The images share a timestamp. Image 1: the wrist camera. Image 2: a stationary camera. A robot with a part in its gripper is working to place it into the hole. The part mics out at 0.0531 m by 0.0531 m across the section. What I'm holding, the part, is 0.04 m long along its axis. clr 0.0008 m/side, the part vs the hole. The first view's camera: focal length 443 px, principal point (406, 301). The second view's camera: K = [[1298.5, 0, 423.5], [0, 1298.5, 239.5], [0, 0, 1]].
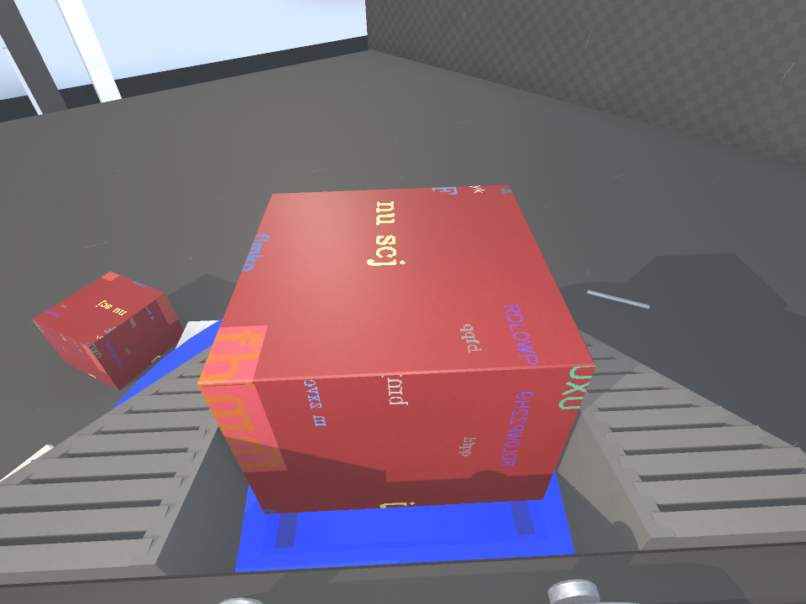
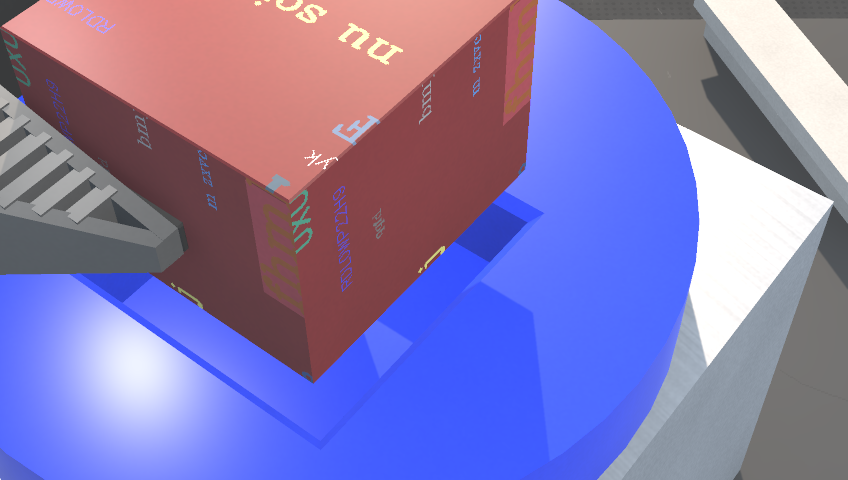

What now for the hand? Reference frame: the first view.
It's lined up and straight, so guide it straight in.
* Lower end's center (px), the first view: (400, 394)
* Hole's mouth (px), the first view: (401, 423)
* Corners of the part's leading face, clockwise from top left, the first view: (302, 322), (490, 313), (542, 500), (265, 514)
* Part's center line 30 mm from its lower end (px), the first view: (395, 298)
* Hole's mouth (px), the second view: (302, 238)
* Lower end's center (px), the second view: (297, 192)
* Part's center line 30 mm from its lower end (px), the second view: (279, 53)
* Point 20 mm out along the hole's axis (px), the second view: (292, 156)
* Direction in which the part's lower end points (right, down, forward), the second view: [0.01, 0.64, 0.77]
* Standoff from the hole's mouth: 12 mm
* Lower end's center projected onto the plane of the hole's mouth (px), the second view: (303, 238)
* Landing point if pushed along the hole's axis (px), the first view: (401, 422)
